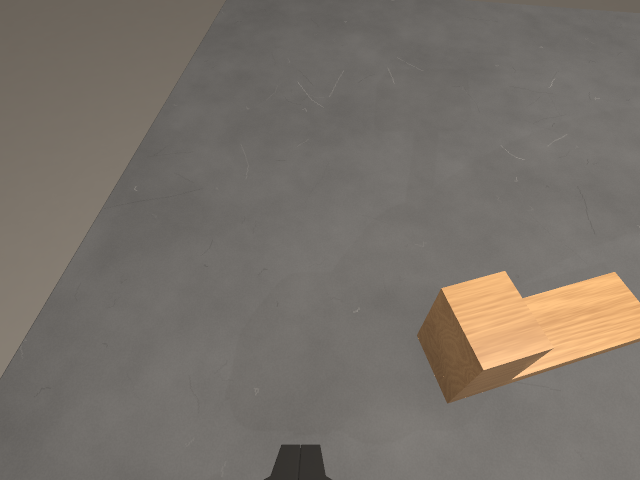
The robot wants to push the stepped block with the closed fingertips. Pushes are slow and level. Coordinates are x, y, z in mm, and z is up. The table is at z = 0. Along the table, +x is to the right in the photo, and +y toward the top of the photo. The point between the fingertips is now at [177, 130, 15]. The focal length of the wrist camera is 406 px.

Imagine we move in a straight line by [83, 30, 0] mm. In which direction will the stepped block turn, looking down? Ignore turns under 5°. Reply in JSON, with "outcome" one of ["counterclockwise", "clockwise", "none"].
{"outcome": "counterclockwise"}

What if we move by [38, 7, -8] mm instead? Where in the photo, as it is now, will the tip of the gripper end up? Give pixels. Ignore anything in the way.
[389, 439]
